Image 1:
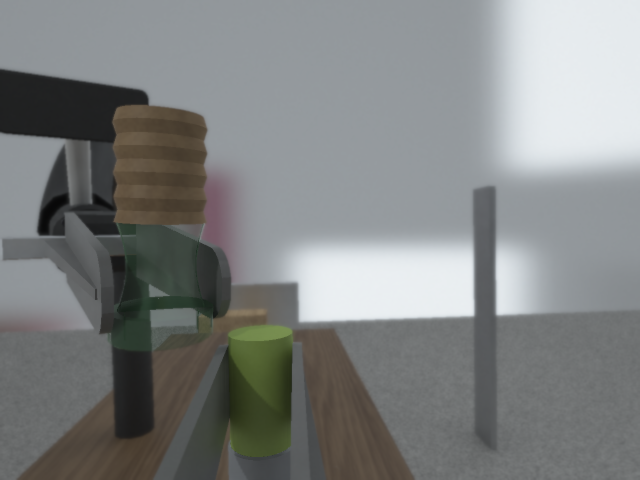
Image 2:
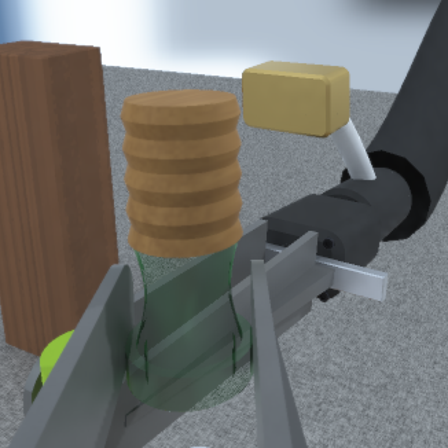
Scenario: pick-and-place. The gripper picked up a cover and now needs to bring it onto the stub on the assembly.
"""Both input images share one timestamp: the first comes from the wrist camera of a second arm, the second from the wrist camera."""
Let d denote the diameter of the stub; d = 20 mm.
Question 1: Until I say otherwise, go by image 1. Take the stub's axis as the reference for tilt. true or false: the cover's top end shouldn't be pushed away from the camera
false
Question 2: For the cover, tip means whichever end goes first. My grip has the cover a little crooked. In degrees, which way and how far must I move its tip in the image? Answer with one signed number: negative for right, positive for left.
-2°
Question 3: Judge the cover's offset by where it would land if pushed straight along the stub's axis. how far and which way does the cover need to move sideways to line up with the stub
29.0 mm right
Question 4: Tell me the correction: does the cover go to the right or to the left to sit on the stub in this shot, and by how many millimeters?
To the right, 29.0 millimeters
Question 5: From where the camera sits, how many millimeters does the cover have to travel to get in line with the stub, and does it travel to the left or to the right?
29.0 mm, to the right
